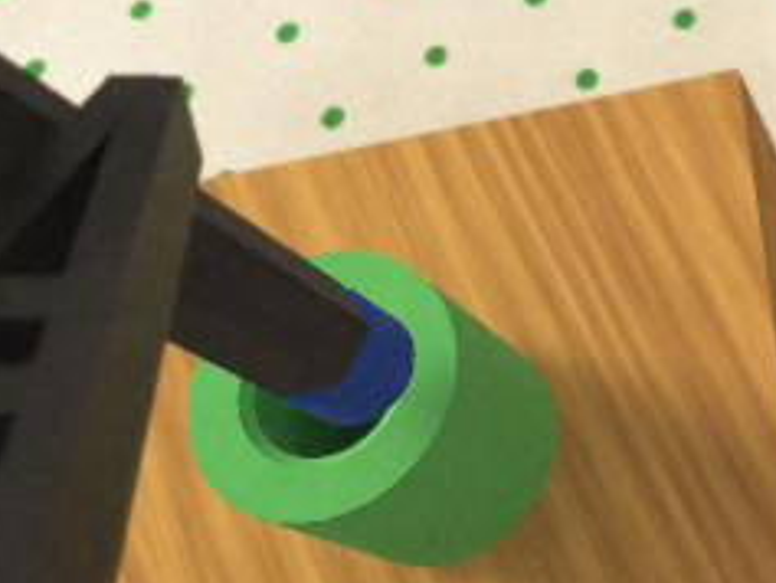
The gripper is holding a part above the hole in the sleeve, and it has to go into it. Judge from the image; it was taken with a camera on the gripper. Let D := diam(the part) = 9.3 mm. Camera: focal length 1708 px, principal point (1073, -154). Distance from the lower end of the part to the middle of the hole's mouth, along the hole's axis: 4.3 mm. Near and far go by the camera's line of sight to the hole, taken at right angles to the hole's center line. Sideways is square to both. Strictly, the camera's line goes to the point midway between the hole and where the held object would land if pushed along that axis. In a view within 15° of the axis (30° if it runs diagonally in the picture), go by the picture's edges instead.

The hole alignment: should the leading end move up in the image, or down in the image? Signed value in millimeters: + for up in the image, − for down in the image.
-2.3
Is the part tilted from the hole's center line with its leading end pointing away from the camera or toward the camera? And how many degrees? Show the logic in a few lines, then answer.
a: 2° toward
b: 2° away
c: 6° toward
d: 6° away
If it were straight, the part would be seen about 25° from end-on
It's seen about 27° from end-on
Its back end leans 27 - 25 = 2° away from the camera, so its leading end points toward the camera
So: a
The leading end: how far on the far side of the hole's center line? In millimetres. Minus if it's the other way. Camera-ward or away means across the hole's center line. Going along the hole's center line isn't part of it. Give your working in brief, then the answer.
Leading end at (363, 370), hole at (322, 381)
Gap along the axis ≈ 4.3 mm
Pushed straight in, it lands at (382, 381)
Its miss has a component of 49.4 px toward the camera
Scale that way ≈ 10.76 px/mm
Offset = 49.4 / 10.76 = 4.6 mm
So: -4.6
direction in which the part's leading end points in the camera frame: [0.04, 0.50, 0.87]
